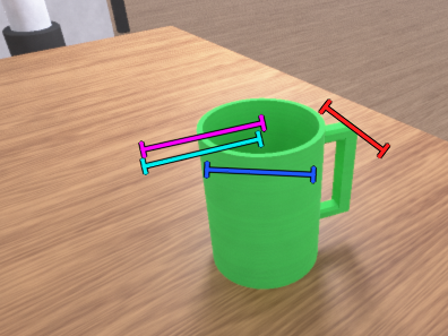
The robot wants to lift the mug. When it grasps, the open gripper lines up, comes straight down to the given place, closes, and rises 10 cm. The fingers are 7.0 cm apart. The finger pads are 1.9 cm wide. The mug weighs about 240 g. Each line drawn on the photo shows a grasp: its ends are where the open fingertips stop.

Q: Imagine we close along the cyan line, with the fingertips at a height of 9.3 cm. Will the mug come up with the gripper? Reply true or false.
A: true
